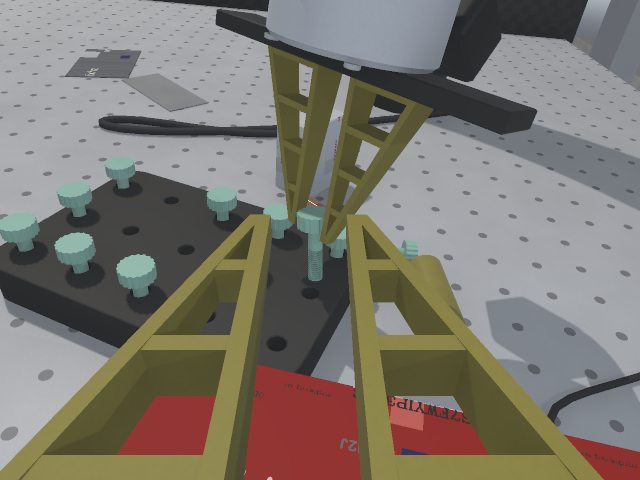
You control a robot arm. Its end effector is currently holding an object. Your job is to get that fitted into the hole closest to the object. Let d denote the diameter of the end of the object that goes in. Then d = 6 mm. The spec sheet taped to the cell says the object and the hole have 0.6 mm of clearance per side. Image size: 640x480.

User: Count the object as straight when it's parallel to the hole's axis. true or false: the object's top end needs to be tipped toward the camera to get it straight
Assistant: true

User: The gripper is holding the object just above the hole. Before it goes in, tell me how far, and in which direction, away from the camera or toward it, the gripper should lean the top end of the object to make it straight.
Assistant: 10 degrees, toward the camera

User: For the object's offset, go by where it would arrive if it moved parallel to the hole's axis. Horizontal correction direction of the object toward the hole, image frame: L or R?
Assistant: L

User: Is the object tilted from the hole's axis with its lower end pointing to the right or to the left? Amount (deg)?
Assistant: 5 degrees right

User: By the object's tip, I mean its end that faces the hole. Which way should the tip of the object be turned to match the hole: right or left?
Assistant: Left

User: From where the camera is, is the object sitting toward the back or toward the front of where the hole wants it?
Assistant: back

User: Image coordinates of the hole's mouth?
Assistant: x=310, y=292

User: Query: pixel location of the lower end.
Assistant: x=315, y=277

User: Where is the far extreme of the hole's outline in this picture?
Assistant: x=311, y=286

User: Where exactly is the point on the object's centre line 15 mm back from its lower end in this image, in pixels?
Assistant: x=315, y=245

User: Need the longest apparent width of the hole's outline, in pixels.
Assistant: 17

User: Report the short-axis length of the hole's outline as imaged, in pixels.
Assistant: 12

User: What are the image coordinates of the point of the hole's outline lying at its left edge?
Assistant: x=301, y=291

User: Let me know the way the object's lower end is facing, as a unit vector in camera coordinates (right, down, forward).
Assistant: [0.00, 0.90, 0.43]

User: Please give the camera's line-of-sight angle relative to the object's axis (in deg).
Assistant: 60

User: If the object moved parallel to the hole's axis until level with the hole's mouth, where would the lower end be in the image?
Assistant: x=314, y=288

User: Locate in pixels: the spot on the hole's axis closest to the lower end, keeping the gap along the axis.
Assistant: x=311, y=281

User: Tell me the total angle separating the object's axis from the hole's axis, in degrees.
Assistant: 11
